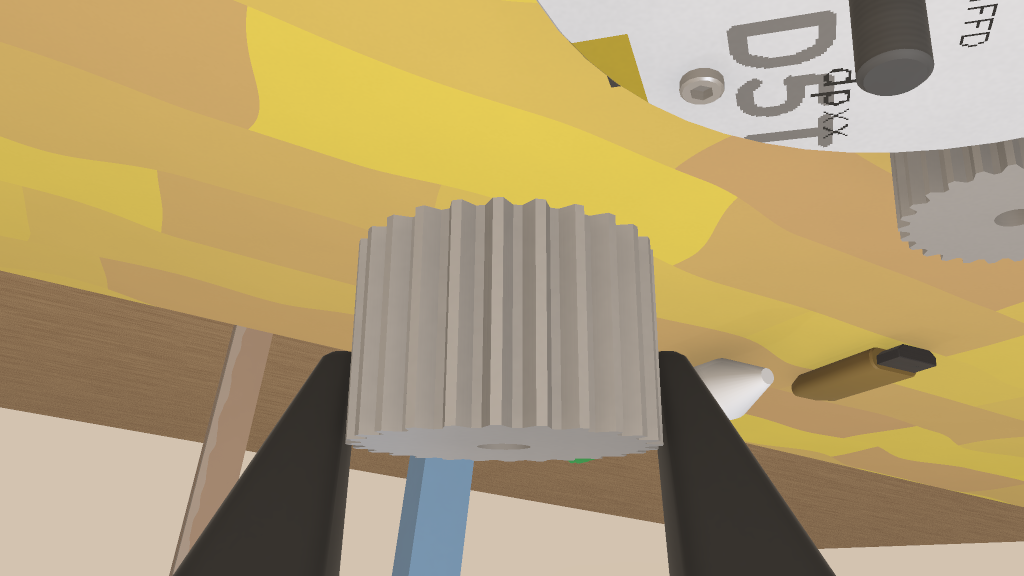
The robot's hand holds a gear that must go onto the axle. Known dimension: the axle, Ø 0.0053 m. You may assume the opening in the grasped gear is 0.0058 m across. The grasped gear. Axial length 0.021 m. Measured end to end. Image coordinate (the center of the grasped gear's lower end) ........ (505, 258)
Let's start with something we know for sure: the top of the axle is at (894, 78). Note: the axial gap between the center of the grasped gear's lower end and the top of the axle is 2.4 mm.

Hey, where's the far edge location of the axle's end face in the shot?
(886, 96)
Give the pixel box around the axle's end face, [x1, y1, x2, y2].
[863, 58, 927, 96]
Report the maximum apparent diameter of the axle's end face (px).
65
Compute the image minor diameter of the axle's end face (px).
35
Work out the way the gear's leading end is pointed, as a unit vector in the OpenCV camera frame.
[0.01, -0.95, 0.30]
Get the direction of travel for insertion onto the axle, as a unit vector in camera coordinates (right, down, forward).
[0.10, -0.92, 0.39]
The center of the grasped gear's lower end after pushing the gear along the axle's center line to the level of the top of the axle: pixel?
(507, 240)
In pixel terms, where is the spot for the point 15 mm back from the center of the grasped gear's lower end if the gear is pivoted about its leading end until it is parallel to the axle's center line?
(491, 383)
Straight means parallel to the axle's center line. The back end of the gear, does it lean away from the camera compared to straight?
Yes
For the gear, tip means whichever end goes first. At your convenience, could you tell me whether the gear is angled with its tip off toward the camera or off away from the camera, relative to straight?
Toward
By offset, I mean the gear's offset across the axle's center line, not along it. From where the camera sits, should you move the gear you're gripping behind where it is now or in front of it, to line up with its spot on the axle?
In front
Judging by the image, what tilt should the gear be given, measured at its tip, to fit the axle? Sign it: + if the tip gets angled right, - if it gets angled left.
4.5°
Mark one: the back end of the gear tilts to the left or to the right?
right
